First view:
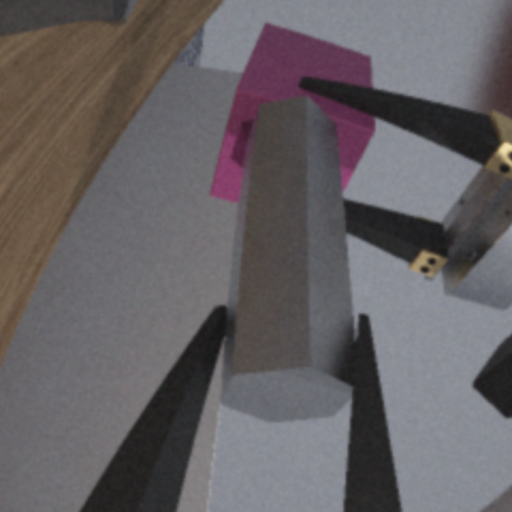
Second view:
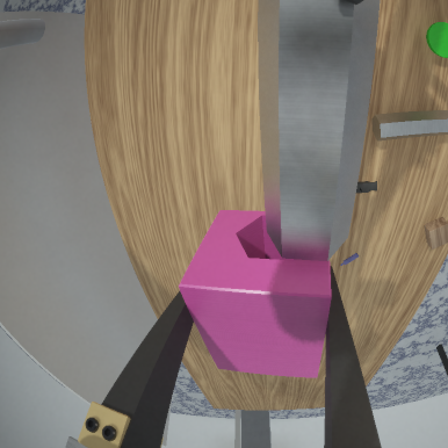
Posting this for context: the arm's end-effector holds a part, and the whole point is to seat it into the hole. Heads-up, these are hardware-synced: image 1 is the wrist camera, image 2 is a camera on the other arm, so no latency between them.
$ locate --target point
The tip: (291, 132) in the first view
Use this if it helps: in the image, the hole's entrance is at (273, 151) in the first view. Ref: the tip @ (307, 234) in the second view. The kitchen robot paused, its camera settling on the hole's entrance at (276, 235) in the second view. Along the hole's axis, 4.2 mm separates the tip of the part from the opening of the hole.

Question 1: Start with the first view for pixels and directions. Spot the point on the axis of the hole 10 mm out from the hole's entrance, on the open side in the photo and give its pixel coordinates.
(271, 164)

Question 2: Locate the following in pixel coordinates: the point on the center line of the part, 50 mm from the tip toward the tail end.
(288, 214)

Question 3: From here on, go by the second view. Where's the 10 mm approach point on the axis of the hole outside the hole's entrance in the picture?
(275, 217)

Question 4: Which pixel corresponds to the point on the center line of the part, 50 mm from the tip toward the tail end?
(312, 130)

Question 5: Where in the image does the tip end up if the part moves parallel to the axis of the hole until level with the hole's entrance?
(307, 241)

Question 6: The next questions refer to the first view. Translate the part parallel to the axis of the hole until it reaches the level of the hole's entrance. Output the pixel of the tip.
(292, 127)

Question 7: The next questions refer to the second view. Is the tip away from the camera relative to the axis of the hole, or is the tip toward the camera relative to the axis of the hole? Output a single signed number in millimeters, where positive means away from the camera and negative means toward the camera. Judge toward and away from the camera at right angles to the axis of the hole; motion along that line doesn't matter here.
-5

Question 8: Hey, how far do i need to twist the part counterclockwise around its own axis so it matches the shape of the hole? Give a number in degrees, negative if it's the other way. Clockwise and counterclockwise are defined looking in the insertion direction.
1

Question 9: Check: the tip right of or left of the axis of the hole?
Right

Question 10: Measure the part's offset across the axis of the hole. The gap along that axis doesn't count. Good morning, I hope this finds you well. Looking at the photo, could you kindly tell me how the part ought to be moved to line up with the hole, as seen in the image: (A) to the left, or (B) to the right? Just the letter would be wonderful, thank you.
A

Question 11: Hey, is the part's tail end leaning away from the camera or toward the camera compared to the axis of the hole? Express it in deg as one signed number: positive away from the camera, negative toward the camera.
-5

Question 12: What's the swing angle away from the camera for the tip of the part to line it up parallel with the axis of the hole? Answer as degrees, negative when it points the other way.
-5
